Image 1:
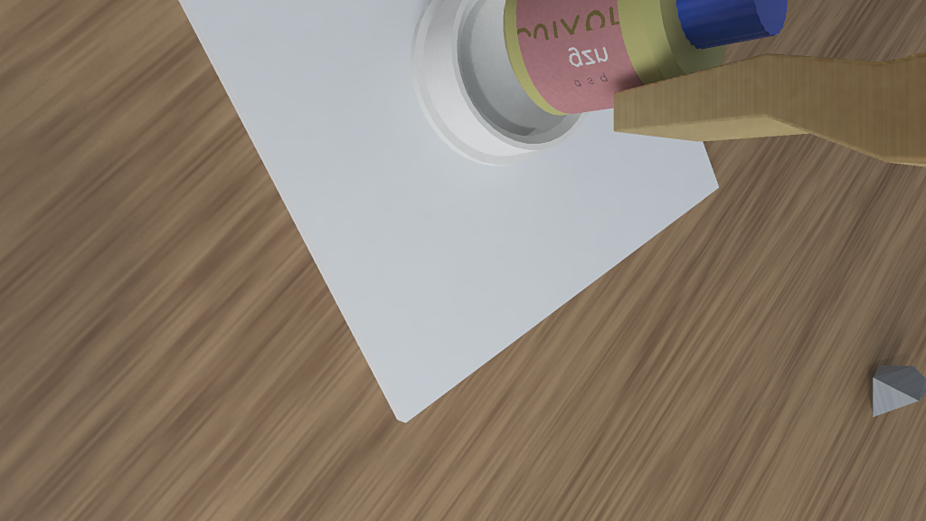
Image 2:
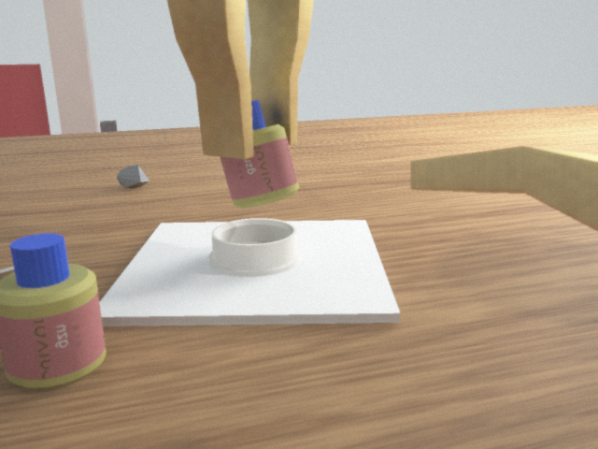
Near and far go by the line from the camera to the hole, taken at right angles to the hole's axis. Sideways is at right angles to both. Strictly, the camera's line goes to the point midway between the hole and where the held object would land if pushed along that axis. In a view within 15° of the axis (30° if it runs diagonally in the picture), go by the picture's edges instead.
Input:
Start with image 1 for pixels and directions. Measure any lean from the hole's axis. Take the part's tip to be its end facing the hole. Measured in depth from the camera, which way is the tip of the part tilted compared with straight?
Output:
Toward the camera
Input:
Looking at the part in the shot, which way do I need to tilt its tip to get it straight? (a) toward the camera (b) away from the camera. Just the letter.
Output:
b
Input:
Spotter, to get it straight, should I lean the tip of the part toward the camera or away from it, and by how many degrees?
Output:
Away from the camera, 14°
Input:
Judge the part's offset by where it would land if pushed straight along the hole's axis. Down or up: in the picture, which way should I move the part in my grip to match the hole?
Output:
down
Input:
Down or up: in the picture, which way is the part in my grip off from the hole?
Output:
up
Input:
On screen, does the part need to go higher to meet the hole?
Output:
No
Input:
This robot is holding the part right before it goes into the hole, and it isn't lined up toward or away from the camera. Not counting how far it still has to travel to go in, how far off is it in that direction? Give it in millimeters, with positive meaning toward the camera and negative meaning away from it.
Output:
+6.8 mm
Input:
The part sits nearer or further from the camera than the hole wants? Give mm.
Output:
Nearer, 6.8 mm.
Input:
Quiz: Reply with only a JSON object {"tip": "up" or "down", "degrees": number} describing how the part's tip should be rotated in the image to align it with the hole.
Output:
{"tip": "down", "degrees": 7}
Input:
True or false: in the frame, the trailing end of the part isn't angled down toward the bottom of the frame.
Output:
False
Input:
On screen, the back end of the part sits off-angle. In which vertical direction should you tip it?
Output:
Up
